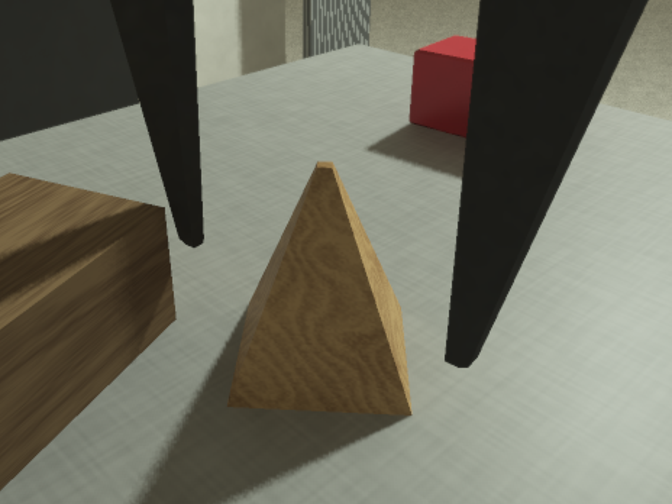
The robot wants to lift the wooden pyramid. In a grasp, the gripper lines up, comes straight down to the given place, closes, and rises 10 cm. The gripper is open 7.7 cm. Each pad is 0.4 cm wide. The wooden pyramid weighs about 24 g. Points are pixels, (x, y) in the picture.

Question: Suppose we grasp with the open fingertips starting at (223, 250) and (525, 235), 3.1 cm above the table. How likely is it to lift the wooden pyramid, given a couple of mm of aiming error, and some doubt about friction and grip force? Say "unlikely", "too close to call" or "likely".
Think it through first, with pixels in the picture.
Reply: Way in: clear.
The fingers overlap it by 2.4 cm from their tips.
Width at the pads: 2.2 cm
Once gripped, the pads press on it about 20° from head-on.
Weight: about 24 g
Center of mass: (322, 307), 0.4 cm horizontally from the middle of where it's gripped
The pads can hold that.
Answer: likely
